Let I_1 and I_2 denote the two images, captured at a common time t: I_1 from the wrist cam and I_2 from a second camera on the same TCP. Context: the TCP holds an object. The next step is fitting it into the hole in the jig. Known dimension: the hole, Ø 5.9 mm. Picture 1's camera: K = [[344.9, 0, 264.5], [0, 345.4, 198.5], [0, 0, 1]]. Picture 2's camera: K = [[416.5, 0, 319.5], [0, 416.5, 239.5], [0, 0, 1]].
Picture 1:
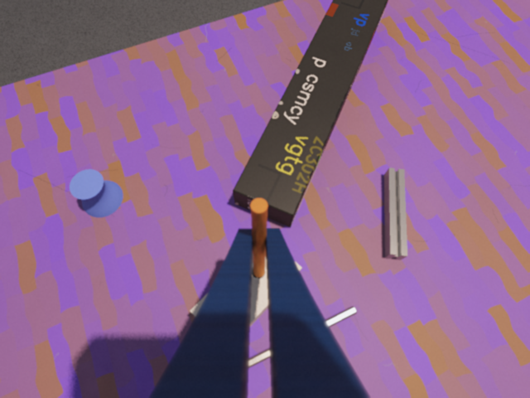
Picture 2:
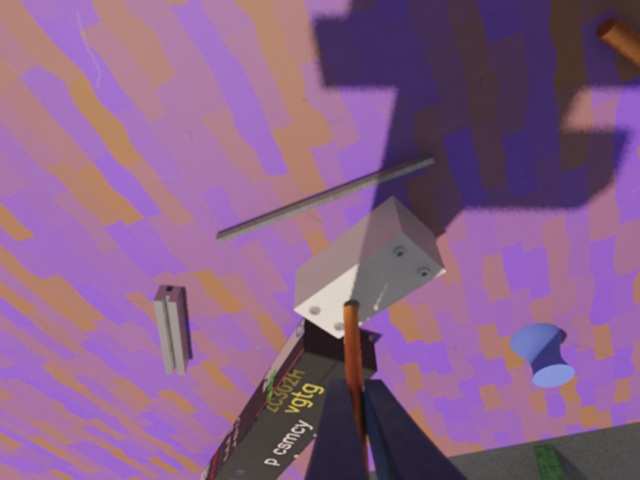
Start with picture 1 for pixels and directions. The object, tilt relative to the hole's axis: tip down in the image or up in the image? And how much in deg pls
down, 8°
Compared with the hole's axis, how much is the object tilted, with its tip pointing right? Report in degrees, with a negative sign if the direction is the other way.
0
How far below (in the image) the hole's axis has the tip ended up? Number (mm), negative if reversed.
0.2
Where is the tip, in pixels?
[259, 271]
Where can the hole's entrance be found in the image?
[258, 272]
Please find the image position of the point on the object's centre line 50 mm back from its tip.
[259, 225]
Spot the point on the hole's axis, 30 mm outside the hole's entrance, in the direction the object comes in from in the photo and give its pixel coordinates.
[257, 258]
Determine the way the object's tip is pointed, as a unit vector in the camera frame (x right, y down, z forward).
[-0.01, 0.51, 0.86]
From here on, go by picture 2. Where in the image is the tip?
[350, 309]
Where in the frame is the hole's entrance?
[351, 306]
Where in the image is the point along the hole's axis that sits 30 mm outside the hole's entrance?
[357, 378]
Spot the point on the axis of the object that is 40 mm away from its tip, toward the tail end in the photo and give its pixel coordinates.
[356, 422]
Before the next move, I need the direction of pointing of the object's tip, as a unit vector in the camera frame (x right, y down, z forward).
[0.00, -0.73, 0.68]
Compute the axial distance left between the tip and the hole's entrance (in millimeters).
2.1 mm
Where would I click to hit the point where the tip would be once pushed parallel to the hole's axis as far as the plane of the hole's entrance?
[349, 305]
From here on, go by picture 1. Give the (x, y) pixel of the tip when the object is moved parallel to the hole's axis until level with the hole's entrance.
[259, 272]
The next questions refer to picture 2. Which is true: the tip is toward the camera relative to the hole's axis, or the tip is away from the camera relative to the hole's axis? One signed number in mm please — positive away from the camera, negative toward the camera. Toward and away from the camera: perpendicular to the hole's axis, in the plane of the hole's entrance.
-0.3
